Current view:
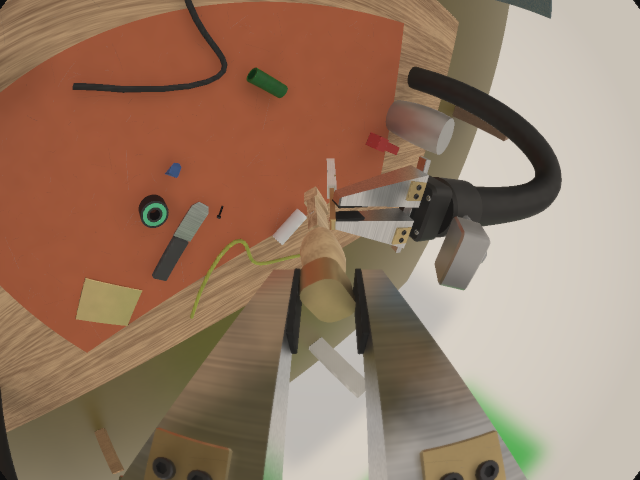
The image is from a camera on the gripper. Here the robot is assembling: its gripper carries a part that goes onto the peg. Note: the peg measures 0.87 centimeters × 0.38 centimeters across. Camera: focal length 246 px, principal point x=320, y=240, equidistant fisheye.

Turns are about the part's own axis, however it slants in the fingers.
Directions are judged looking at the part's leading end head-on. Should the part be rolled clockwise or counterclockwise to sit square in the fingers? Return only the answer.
Counterclockwise
